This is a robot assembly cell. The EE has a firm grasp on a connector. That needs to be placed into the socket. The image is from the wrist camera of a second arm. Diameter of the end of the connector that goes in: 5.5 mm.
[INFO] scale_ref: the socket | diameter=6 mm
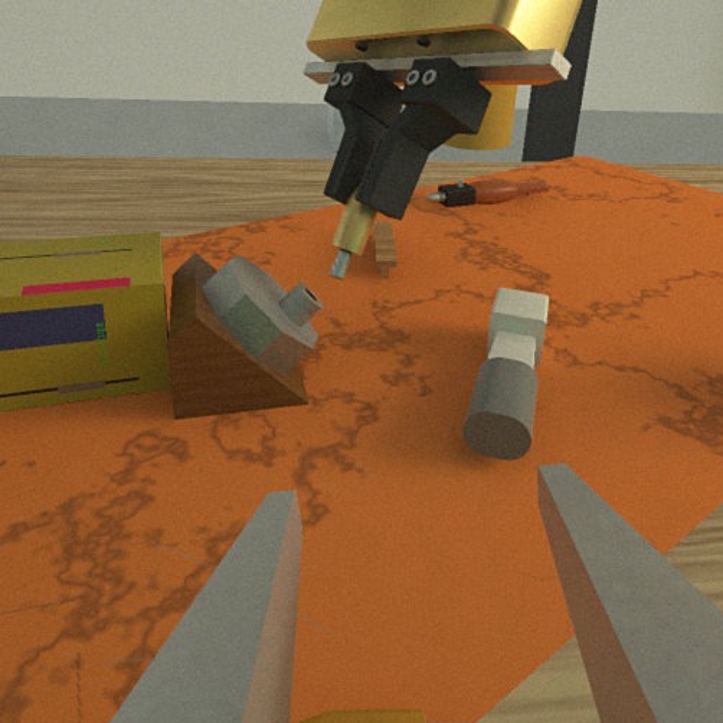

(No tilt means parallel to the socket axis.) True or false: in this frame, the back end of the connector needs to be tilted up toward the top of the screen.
False

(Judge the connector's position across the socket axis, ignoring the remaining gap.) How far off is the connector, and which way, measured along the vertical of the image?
1.7 mm toward the bottom

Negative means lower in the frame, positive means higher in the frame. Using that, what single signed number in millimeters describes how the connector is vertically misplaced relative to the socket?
-1.7 mm

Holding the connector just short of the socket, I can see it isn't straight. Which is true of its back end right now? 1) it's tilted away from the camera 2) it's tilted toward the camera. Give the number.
1

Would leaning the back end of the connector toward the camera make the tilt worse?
No

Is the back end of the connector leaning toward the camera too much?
No
